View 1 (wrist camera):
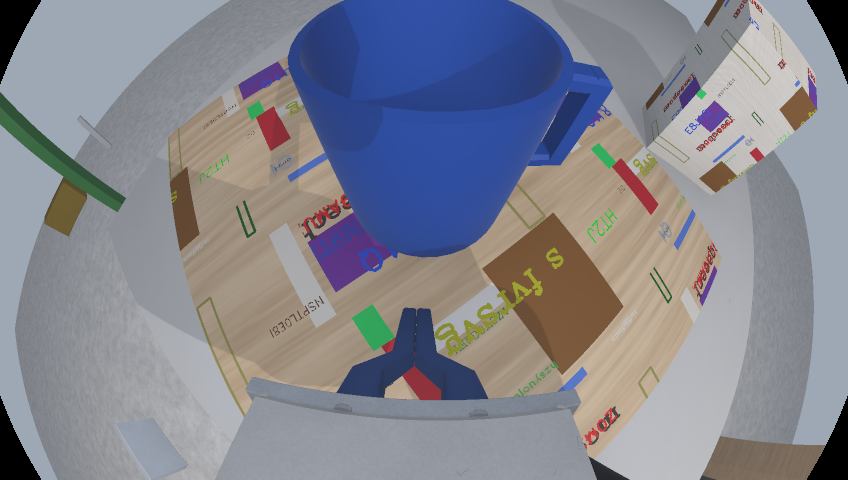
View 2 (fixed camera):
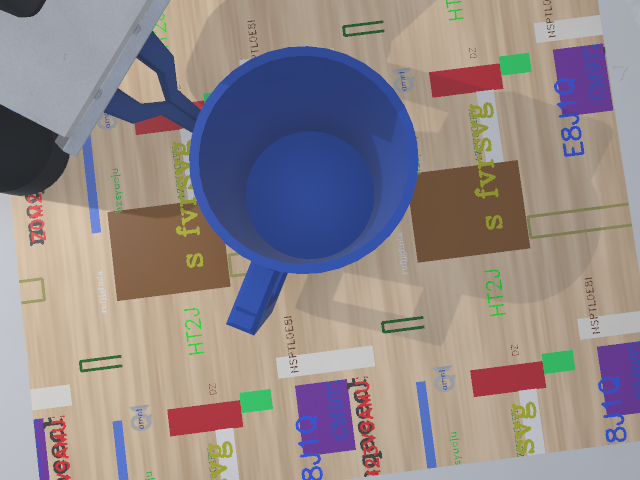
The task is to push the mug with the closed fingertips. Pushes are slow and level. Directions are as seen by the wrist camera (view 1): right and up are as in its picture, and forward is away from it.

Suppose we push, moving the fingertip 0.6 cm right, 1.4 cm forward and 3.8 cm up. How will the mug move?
It slides along with almost no turn.

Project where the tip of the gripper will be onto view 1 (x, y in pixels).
(430, 227)

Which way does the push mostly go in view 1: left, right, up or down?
up

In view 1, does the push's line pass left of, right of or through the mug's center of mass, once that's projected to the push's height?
Through it

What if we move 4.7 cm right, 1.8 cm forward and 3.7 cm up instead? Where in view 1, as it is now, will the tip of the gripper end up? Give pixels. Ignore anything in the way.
(514, 230)

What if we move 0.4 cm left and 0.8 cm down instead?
(406, 335)
